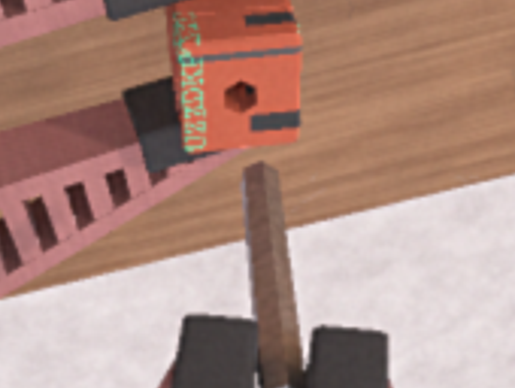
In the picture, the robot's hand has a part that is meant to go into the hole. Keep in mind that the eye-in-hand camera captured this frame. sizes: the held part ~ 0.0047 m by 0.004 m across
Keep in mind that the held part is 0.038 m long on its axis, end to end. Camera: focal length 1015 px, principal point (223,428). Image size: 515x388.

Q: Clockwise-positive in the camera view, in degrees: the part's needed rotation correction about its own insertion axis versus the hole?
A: -8.4°

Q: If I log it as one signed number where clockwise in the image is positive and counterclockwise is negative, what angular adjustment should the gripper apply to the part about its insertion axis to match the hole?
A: -8.4°

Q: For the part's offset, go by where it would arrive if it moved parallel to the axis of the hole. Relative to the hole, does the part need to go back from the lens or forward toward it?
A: Back from the lens, 1.5 mm.

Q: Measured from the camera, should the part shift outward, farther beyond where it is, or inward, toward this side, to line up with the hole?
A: Outward

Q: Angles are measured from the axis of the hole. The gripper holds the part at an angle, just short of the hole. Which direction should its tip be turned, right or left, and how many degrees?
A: Left, 3.5 degrees

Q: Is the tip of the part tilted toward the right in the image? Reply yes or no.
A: yes

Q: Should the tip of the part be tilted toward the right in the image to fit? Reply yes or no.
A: no

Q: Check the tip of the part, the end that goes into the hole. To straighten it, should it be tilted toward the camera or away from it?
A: Toward the camera

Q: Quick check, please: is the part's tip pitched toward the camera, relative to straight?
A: No

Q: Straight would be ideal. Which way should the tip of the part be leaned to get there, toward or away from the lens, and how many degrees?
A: Toward the lens, 6.6°
